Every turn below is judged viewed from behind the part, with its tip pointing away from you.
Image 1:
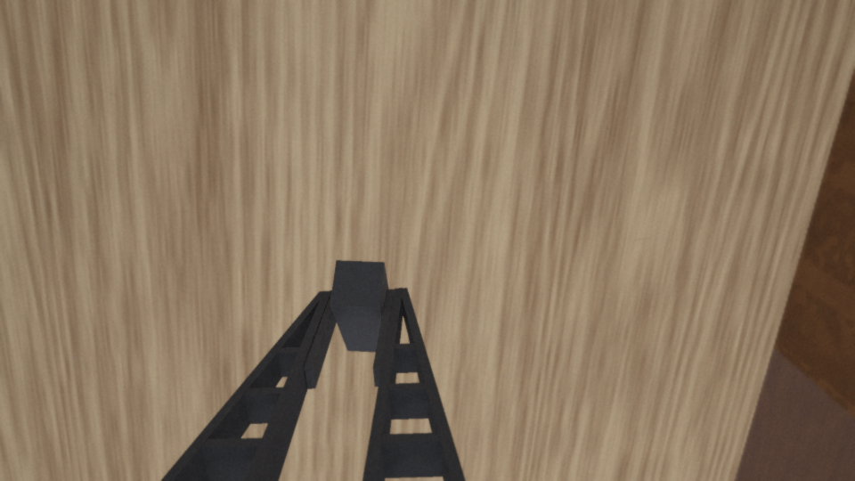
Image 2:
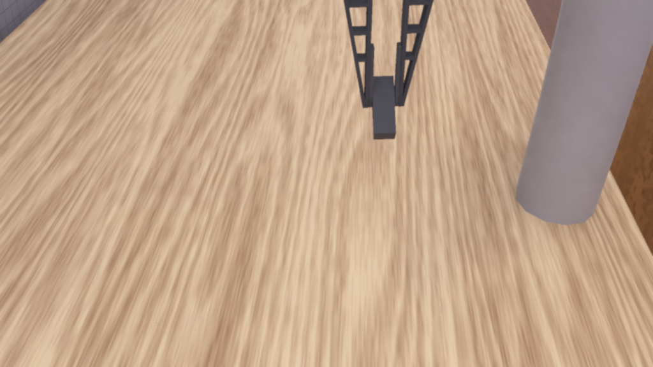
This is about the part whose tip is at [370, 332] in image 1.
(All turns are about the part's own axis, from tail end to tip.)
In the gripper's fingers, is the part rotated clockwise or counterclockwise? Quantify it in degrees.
clockwise, 4°
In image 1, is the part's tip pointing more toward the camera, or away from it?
away
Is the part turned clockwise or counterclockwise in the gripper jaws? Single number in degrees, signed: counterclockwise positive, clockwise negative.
-4
